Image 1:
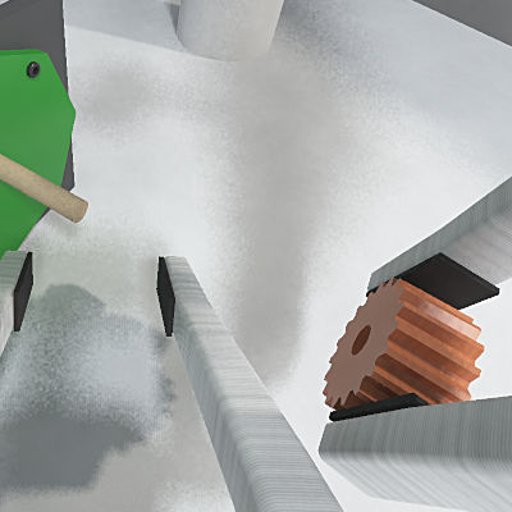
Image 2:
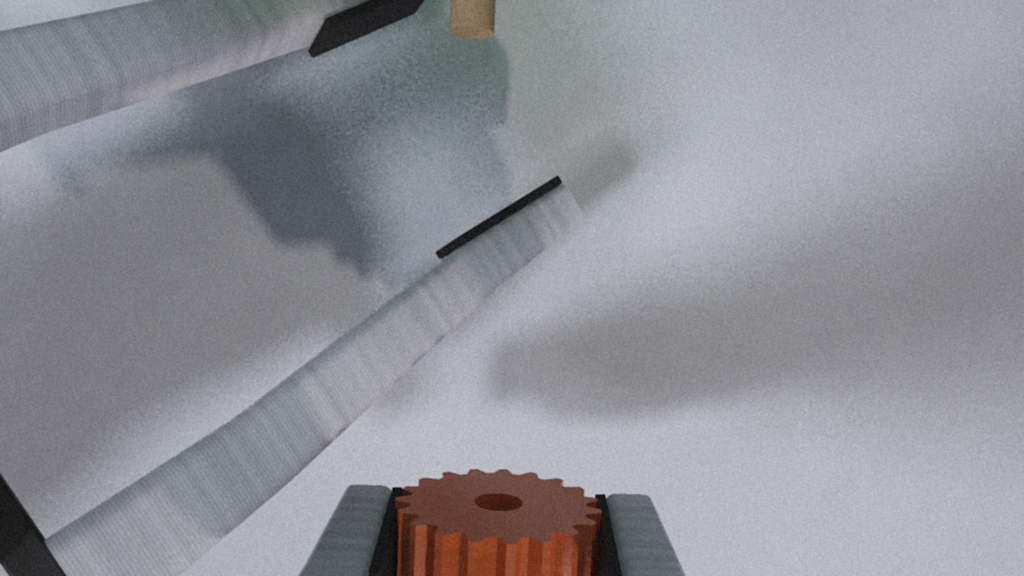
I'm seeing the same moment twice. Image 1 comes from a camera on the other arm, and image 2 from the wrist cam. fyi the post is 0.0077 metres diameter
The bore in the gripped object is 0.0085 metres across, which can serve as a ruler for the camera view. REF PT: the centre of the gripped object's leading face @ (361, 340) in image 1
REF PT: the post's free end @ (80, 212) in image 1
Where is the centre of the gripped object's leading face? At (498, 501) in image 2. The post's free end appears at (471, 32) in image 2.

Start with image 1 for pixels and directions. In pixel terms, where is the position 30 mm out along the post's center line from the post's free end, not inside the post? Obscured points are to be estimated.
(164, 259)
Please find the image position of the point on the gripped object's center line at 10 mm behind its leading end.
(403, 366)
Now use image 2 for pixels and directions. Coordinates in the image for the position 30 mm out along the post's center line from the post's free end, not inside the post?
(465, 207)
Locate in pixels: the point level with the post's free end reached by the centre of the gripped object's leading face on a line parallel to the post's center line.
(517, 35)
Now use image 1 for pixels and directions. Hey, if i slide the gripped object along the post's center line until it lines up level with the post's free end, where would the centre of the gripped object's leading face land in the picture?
(95, 197)
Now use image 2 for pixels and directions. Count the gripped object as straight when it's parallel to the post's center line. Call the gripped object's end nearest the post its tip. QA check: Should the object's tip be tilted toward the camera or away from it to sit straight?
The tip should be tilted 6.3° away from the camera.
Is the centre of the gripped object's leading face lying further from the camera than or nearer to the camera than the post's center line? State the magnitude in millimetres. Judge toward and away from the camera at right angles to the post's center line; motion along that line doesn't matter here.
0 mm
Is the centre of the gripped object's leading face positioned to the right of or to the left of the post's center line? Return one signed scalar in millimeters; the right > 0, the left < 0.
8
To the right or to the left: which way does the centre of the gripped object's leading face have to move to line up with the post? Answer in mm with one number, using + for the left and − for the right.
8
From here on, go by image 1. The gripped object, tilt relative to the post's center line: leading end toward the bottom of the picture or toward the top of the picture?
up
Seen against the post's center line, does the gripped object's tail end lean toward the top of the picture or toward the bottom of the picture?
down
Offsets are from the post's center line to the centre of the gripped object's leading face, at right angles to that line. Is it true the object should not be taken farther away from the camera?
Yes
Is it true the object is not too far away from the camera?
No
